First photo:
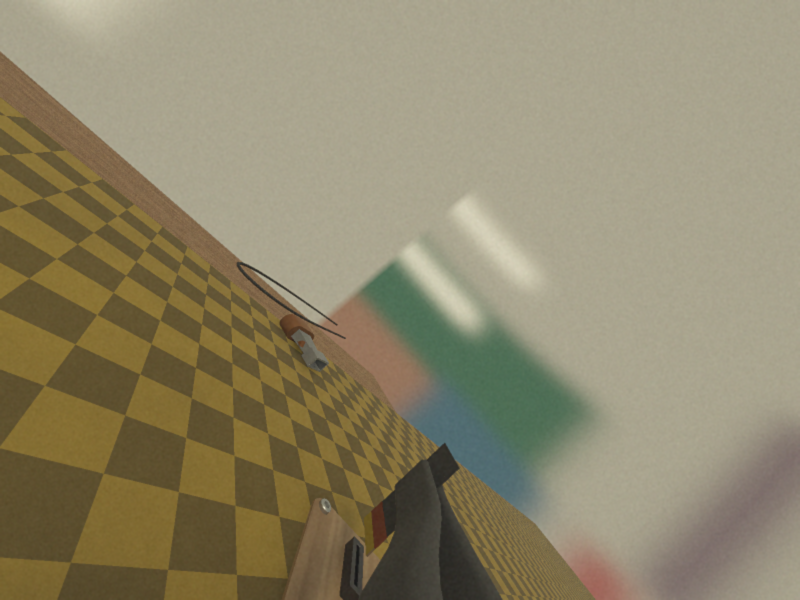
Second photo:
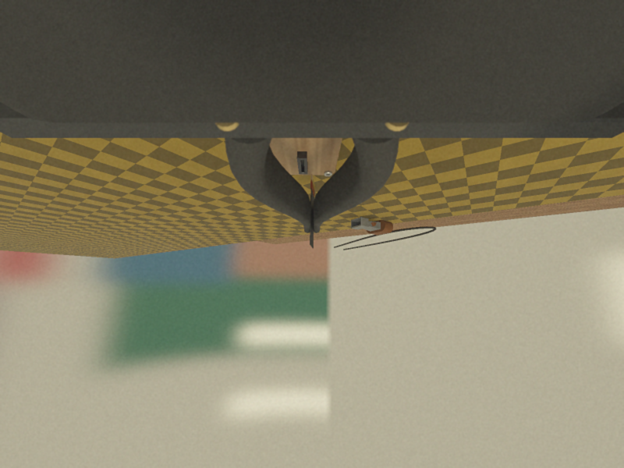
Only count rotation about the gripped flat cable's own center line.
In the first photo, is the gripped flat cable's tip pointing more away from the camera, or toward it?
away

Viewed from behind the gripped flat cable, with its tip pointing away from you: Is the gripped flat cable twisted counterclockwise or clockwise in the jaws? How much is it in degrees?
counterclockwise, 6°

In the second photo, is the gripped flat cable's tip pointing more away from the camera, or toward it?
away
